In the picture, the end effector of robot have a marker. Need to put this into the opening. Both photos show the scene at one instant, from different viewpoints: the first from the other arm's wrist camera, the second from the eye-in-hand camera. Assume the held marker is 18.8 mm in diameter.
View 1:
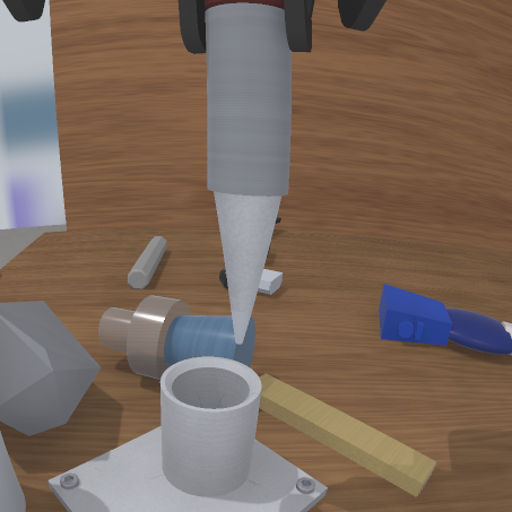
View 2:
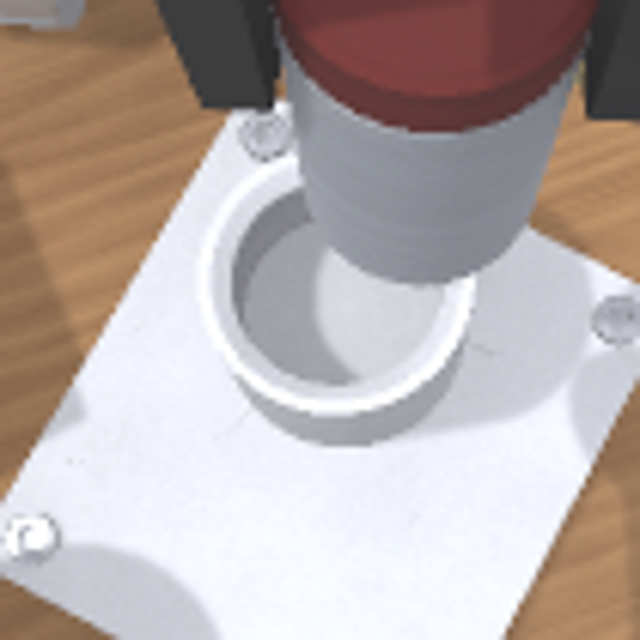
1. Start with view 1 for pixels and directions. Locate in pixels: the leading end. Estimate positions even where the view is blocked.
[239, 342]
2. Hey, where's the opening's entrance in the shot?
[211, 381]
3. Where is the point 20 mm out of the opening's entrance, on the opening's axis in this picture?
[213, 319]
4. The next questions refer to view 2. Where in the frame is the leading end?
[412, 273]
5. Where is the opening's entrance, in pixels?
[336, 277]
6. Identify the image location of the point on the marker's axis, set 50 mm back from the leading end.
[423, 135]
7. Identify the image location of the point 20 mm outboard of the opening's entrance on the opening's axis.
[329, 237]
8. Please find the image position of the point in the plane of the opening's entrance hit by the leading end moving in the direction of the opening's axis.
[412, 302]
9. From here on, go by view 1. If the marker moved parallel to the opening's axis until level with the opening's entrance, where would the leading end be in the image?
[235, 392]
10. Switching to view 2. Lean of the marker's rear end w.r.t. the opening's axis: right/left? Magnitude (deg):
Right, 0.6°
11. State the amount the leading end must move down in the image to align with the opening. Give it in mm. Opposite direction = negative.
-2.7
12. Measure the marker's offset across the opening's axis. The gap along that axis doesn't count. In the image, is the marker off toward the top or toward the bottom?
Bottom
